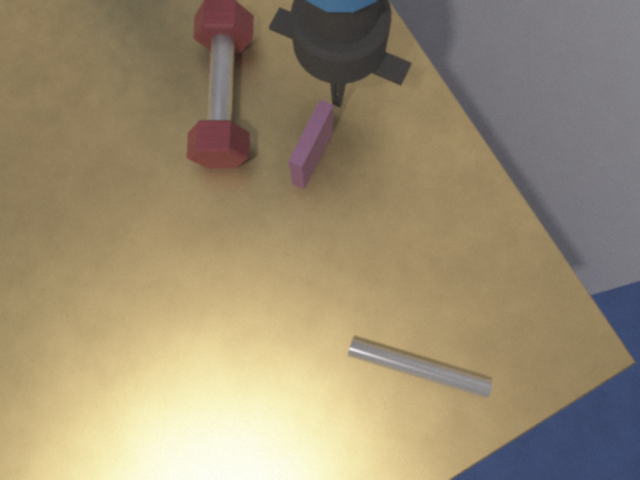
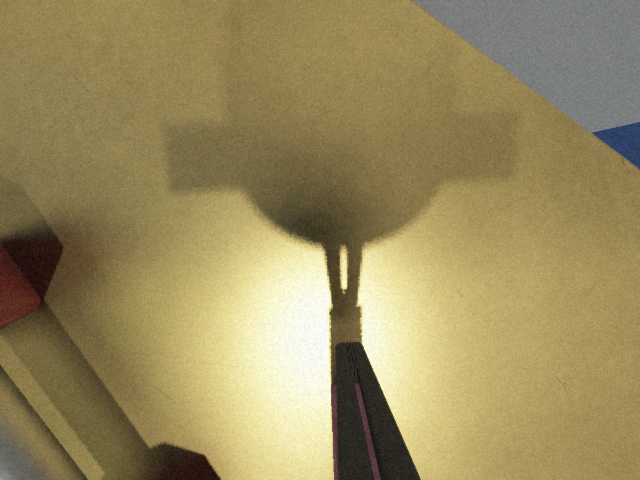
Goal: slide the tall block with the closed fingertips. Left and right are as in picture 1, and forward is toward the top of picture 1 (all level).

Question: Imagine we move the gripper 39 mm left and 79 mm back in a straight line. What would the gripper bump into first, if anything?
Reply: The tall block
